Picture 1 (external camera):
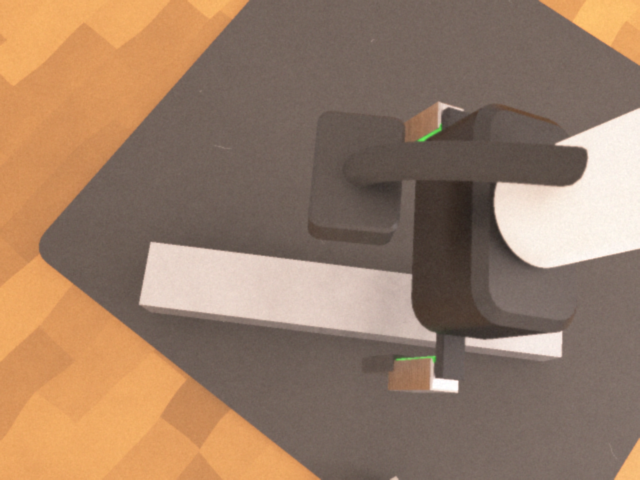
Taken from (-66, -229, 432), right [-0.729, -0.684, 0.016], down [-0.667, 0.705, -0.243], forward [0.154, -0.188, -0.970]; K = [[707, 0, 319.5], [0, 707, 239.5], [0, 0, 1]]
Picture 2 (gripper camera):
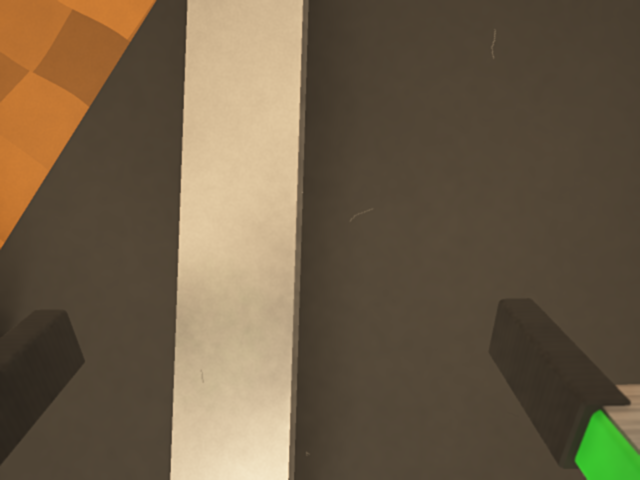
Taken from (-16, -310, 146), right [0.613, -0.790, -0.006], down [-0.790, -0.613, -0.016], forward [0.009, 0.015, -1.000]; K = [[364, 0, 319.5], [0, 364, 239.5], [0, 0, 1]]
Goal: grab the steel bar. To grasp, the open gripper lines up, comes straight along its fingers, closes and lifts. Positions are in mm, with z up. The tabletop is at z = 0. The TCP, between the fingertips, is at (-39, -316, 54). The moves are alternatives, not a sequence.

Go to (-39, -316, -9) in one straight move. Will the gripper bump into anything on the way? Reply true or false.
true

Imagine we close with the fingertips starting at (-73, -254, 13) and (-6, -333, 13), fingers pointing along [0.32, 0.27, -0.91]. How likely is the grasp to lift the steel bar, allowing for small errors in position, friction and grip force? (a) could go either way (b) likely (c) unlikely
a
